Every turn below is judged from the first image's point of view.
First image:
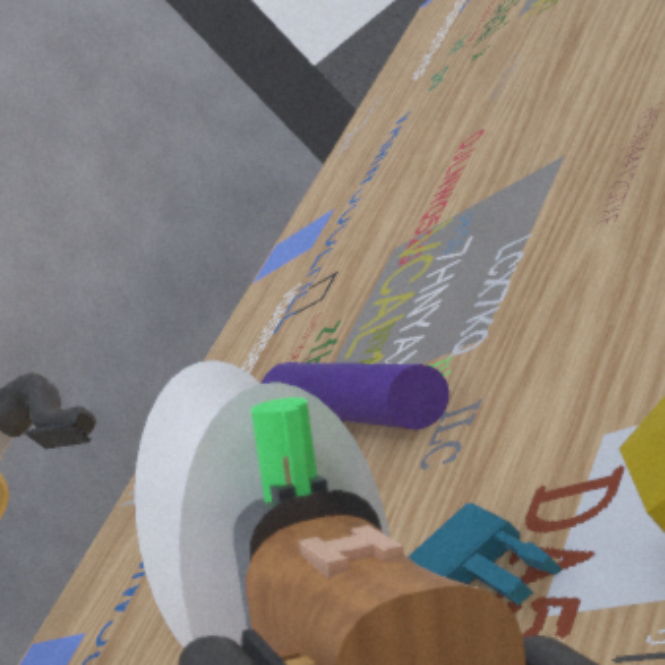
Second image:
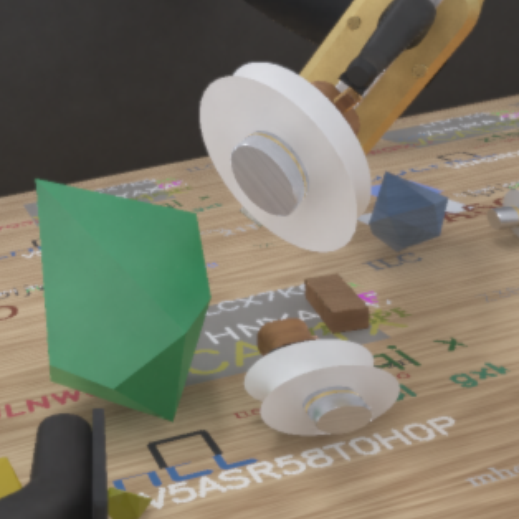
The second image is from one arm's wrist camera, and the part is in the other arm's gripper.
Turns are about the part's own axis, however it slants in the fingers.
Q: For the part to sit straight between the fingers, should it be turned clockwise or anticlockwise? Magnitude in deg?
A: Clockwise, 14°
